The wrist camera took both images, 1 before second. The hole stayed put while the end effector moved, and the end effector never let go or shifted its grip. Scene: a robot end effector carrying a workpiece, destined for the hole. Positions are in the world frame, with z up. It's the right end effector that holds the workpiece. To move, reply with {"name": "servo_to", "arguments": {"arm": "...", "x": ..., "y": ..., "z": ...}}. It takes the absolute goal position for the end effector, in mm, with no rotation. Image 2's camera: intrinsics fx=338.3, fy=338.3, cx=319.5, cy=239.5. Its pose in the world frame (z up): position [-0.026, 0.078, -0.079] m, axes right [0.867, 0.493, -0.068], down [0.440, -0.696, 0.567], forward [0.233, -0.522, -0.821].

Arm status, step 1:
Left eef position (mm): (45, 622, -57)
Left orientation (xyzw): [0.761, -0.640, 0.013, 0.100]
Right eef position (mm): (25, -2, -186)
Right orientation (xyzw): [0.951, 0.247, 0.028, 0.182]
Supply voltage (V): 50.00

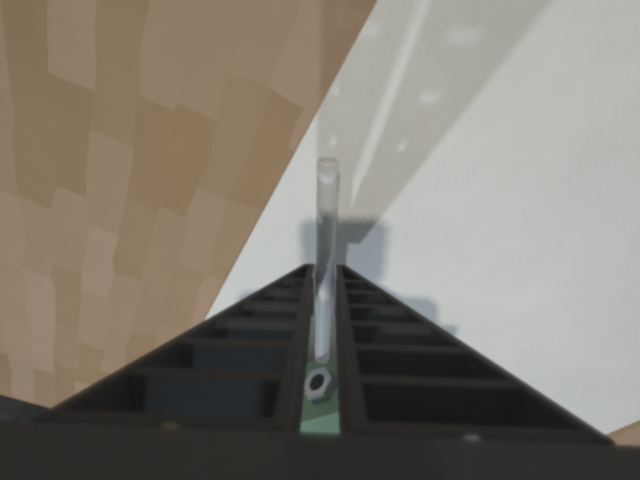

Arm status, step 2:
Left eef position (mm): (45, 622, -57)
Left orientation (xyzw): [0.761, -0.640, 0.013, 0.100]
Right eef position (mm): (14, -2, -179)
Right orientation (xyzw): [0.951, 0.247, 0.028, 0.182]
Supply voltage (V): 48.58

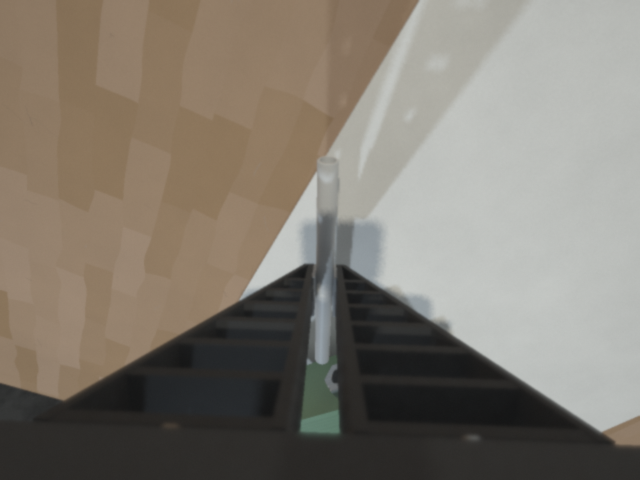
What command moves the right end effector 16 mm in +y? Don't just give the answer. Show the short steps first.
Now at (14, -2, -179)
Move by (0, 16, 0)
x: 14 + 0 = 14
y: -2 + 16 = 14
z: -179 + 0 = -179
Answer: {"name": "servo_to", "arguments": {"arm": "right", "x": 14, "y": 14, "z": -179}}
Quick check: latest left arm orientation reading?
[0.761, -0.640, 0.013, 0.100]
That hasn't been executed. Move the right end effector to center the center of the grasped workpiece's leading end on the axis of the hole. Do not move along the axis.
{"name": "servo_to", "arguments": {"arm": "right", "x": 15, "y": -1, "z": -177}}
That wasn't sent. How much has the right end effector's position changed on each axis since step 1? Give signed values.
(-11, 0, 7)
